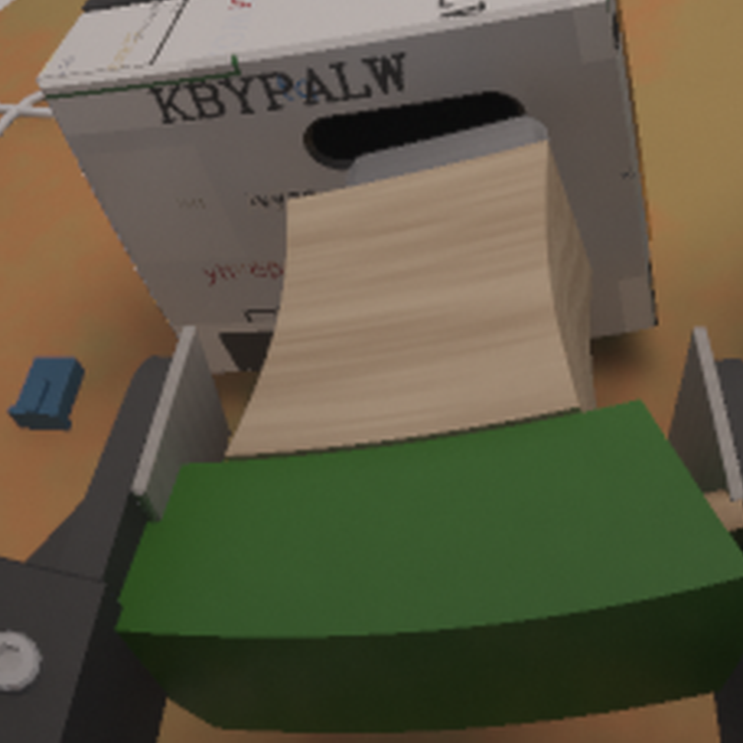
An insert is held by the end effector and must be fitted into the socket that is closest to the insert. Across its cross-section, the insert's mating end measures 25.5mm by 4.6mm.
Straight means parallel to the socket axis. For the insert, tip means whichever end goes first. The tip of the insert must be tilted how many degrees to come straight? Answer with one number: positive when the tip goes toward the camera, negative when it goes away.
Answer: +2°
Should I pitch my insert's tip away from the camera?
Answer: No.
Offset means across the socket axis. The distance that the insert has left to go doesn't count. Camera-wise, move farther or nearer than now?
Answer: Farther
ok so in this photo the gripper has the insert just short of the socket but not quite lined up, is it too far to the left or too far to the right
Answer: too far to the right
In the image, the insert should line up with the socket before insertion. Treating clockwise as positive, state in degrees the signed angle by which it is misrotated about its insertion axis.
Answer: -6°
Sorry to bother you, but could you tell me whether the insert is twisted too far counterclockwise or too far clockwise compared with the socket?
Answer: Counterclockwise
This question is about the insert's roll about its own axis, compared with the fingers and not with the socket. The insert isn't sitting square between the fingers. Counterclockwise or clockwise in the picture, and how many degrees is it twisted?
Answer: Counterclockwise, 16°
